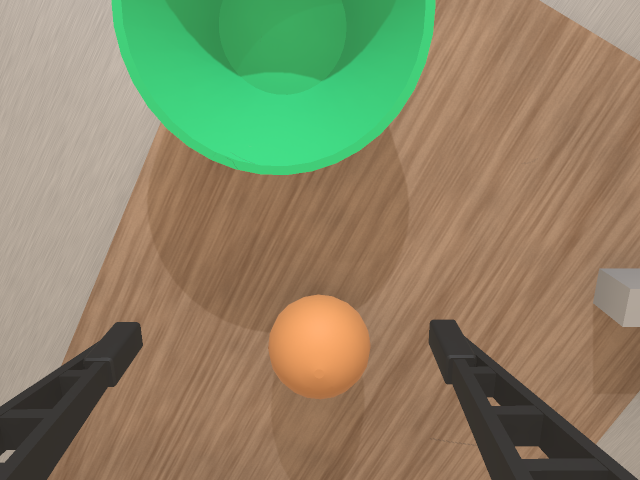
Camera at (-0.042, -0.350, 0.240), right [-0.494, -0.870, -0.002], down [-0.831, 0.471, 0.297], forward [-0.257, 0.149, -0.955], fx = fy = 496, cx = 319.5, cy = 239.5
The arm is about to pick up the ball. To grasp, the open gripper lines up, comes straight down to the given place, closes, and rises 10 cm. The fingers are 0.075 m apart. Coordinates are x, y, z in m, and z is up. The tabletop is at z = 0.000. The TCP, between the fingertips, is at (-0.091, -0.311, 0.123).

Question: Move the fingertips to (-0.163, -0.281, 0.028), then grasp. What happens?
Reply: It slips out as the fingers close.

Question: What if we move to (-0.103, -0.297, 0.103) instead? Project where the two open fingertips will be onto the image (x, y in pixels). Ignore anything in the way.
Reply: (149, 355) and (389, 353)

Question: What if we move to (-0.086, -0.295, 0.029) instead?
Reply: (179, 240) and (347, 239)

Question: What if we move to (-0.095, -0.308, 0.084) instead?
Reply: (180, 292) and (401, 290)

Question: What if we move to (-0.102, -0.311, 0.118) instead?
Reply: (170, 355) and (441, 353)
